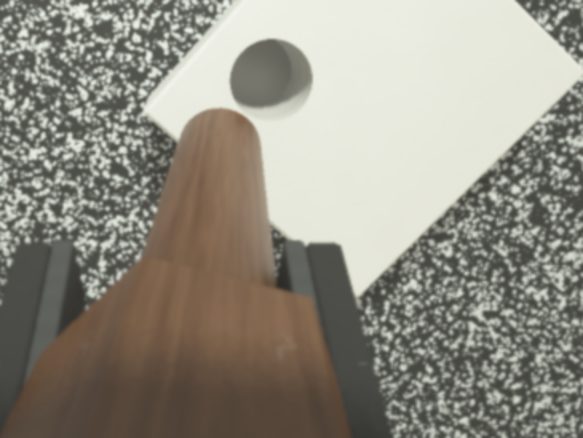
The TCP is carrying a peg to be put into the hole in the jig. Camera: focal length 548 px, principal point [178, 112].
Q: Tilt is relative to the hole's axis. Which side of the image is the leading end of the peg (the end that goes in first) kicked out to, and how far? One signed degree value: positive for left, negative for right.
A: -6°

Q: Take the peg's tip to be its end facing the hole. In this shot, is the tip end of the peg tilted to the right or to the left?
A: It's tilted to the right.

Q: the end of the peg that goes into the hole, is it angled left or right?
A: right

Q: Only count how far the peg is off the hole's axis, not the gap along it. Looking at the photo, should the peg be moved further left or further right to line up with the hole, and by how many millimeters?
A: Further right, 12 mm

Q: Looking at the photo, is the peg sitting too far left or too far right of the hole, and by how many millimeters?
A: Too far left, 12 mm

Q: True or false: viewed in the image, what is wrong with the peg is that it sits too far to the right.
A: False

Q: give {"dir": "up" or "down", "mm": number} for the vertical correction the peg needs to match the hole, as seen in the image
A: {"dir": "up", "mm": 11}

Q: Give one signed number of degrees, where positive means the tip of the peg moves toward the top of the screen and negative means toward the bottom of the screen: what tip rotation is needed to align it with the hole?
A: -7

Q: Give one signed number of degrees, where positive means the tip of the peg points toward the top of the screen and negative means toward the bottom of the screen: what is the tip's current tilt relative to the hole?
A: 7
